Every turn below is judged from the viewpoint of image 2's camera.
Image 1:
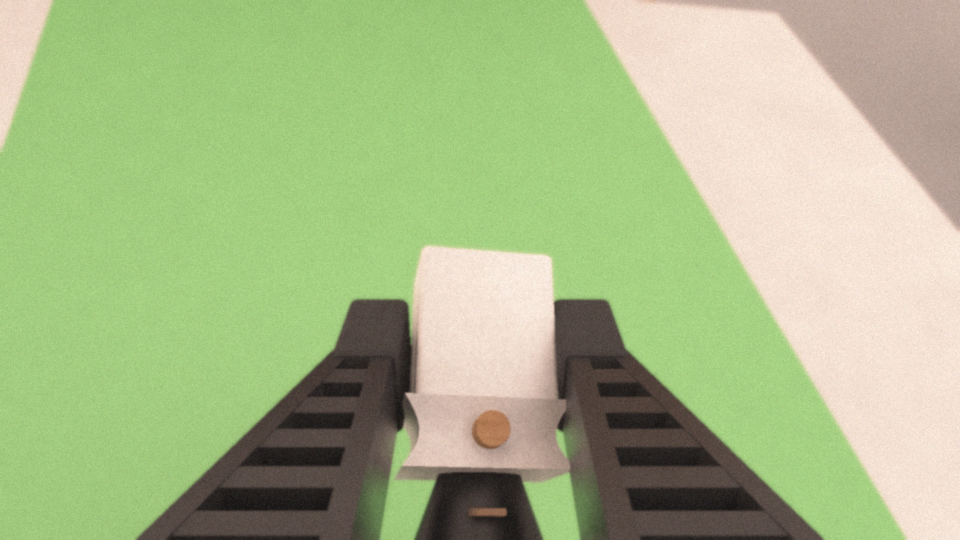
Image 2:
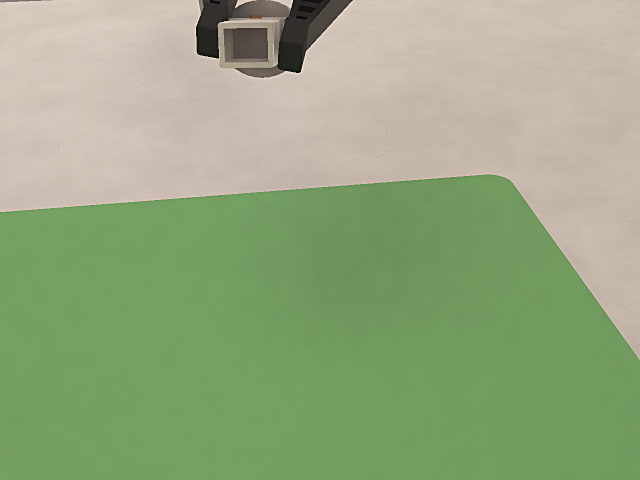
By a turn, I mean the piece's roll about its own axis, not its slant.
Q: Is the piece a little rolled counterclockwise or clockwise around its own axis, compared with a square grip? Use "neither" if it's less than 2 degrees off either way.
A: Counterclockwise
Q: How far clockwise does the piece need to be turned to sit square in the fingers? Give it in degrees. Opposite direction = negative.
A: 10.5
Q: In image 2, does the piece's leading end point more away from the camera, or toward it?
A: Toward
